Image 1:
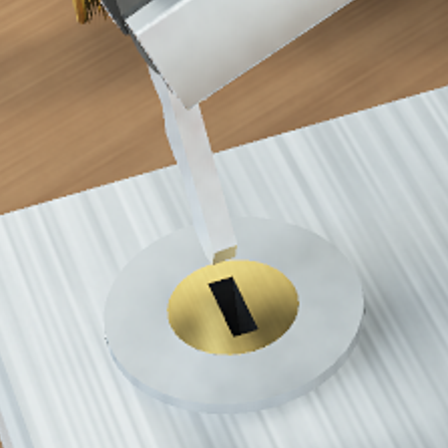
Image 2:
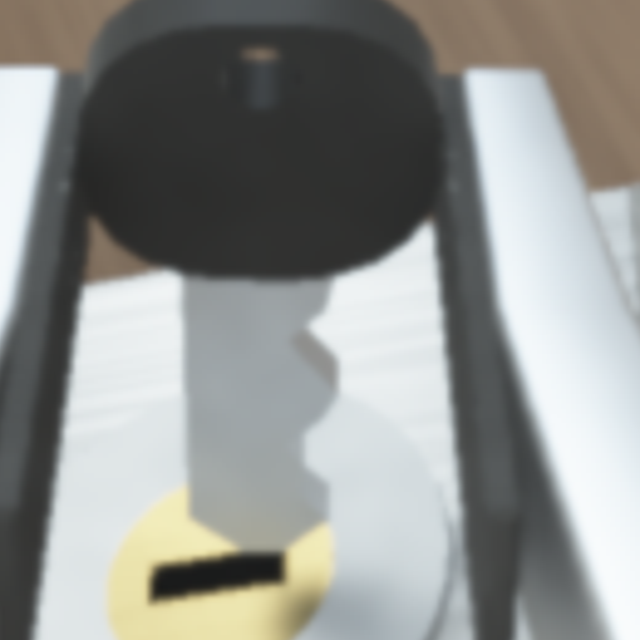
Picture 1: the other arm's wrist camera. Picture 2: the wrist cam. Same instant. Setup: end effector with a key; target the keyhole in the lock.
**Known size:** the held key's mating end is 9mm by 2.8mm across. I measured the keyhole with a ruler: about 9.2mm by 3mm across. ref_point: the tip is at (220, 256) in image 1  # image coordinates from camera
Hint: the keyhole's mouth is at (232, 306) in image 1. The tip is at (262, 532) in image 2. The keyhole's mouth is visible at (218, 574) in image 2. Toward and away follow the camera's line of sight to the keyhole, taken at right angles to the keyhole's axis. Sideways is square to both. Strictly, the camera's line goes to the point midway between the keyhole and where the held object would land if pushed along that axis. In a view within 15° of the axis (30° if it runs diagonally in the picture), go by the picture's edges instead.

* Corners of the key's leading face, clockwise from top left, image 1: (205, 256), (228, 247), (235, 256), (212, 265)
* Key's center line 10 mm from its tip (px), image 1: (198, 178)
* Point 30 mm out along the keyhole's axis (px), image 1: (206, 98)
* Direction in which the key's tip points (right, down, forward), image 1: [0.23, 0.80, 0.56]
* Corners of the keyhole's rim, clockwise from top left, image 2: (149, 564), (289, 542), (288, 584), (147, 606)
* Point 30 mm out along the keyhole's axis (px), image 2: (47, 277)
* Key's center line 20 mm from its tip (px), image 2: (261, 309)
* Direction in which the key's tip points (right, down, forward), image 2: [0.01, 0.78, 0.63]
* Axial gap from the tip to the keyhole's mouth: 4.0 mm
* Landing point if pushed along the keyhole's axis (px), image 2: (282, 568)
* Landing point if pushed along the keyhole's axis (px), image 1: (223, 281)
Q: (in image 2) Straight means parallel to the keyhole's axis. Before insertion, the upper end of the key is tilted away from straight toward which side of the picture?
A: Right
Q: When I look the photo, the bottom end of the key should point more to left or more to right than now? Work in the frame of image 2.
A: right
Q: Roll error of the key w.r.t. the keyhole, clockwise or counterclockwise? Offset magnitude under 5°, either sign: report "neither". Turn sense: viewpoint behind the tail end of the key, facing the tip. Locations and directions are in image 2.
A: neither
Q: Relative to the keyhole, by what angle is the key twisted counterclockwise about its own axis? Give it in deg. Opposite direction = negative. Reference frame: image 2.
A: 2
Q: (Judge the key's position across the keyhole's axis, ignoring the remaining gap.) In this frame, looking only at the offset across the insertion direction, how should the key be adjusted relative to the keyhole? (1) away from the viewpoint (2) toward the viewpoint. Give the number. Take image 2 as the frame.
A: 1
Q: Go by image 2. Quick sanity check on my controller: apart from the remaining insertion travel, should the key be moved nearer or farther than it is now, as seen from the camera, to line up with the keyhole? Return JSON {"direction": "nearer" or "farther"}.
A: {"direction": "farther"}
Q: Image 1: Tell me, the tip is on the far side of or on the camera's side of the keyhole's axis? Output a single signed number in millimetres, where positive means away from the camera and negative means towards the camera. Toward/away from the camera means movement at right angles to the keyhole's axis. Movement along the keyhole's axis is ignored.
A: 4.1
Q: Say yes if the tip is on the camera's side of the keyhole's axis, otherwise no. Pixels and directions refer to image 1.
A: No
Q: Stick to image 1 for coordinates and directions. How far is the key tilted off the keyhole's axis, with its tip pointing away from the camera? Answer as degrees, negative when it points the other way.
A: -16
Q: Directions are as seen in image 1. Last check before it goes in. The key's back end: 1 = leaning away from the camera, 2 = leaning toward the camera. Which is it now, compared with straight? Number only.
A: 1
